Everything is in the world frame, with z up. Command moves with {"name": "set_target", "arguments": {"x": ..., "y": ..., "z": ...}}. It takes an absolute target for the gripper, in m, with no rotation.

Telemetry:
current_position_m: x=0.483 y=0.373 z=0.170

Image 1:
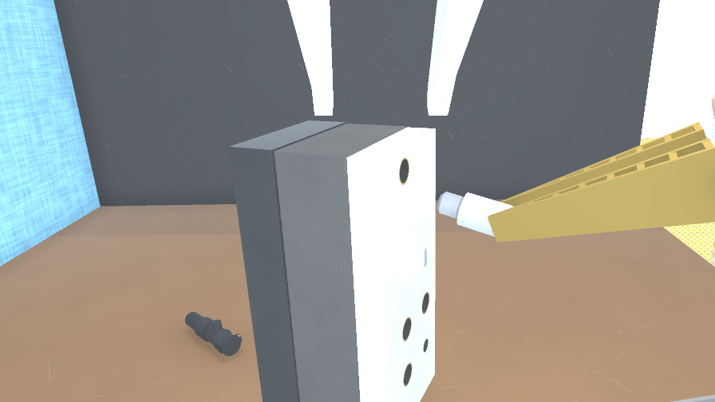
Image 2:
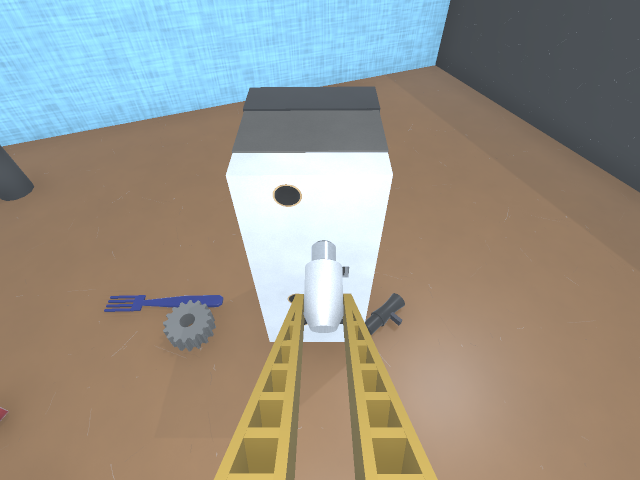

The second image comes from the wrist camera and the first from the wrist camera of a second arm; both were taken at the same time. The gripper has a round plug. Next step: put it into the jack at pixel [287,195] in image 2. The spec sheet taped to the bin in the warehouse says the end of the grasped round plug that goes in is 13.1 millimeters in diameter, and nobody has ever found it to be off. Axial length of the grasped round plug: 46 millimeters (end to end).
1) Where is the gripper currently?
x=0.483 y=0.373 z=0.170
